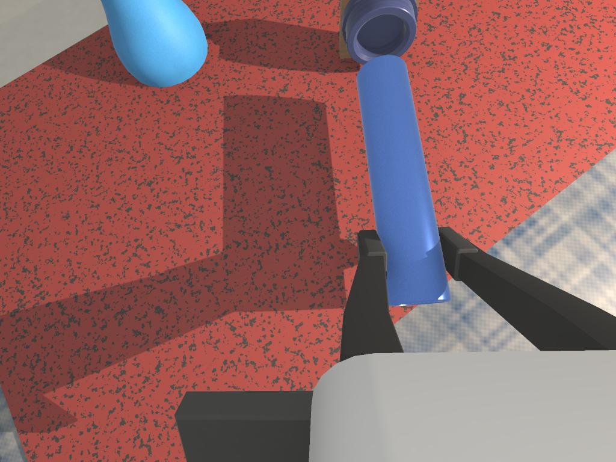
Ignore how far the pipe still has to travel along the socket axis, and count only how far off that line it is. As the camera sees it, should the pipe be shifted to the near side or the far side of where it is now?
the far side
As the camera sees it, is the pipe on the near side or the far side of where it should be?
the near side
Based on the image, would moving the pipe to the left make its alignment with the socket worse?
Yes
